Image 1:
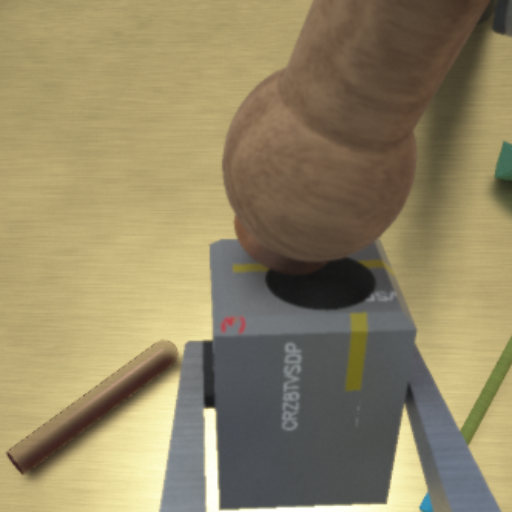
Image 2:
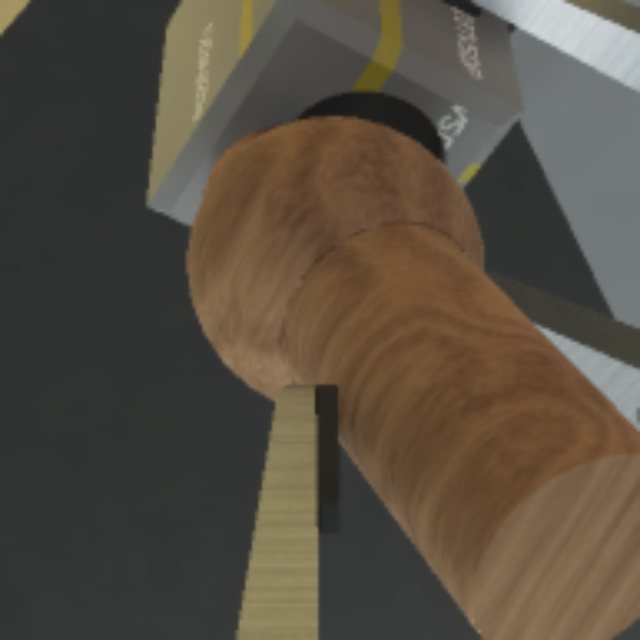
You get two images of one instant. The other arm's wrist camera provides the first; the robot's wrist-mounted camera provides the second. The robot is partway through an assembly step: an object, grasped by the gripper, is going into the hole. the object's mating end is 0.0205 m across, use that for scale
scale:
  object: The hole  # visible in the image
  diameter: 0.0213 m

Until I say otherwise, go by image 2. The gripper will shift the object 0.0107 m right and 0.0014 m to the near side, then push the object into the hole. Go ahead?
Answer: No. Swing the object's tail end 22.3° left and 6.8° to the far side, pivoting on its tip. Then make that move, and guide it straight in.
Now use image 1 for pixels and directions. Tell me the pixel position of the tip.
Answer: (281, 237)
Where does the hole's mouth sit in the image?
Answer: (320, 279)
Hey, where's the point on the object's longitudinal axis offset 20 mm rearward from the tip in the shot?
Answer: (320, 158)
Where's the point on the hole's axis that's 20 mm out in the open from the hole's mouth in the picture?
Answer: (327, 182)
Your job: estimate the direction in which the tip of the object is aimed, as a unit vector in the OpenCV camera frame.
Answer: [-0.30, 0.57, 0.77]
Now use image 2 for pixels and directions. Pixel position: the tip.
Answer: (276, 196)
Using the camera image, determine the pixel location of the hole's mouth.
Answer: (361, 164)
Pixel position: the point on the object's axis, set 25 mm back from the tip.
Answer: (358, 292)
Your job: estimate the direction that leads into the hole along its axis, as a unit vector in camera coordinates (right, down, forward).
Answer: [-0.04, -0.68, 0.73]
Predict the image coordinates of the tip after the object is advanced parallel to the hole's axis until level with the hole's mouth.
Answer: (277, 174)
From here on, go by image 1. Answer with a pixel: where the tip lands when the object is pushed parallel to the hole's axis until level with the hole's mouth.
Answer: (281, 258)
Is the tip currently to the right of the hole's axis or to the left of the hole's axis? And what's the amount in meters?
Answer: 0.0079 m left
